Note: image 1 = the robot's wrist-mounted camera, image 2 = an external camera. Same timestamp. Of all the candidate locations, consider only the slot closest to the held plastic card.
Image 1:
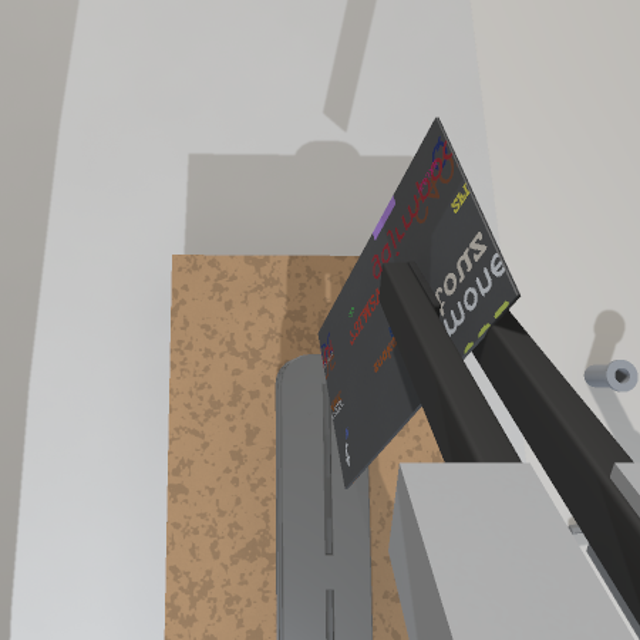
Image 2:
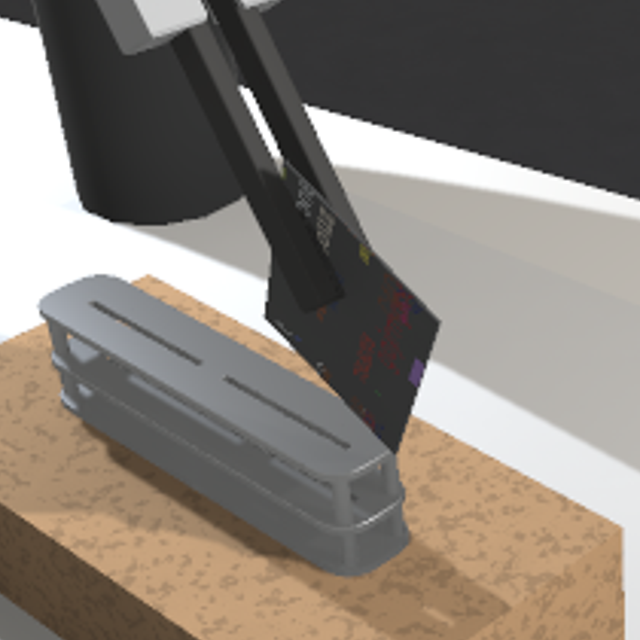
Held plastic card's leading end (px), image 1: (331, 404)
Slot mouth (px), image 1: (327, 468)
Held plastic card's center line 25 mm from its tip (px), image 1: (361, 359)
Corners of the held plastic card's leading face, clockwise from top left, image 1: (318, 336), (320, 337), (346, 484), (343, 484)
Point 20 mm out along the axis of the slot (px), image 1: (337, 477)
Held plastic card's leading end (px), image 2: (330, 385)
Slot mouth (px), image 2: (284, 411)
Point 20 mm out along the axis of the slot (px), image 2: (275, 353)
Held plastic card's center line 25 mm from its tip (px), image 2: (338, 348)
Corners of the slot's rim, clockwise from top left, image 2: (220, 378), (227, 375), (351, 445), (345, 449)
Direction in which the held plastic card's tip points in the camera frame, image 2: [-0.27, 0.35, 0.90]
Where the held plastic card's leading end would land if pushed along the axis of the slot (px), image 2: (337, 437)
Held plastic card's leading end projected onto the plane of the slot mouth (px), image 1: (323, 402)
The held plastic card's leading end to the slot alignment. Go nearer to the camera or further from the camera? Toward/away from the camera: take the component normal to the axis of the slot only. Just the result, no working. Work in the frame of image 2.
Further
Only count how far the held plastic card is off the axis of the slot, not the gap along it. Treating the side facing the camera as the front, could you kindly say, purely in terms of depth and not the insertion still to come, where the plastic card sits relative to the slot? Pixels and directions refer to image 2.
In front of it
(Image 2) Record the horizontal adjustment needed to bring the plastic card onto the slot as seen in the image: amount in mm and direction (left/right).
13.7 mm left
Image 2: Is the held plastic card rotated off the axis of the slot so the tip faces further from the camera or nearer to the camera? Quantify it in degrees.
34° further
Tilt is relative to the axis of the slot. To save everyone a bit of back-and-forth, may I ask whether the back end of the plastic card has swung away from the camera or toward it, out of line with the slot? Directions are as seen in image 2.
Toward
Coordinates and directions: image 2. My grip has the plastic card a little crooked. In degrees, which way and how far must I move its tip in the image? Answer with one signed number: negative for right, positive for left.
-7°
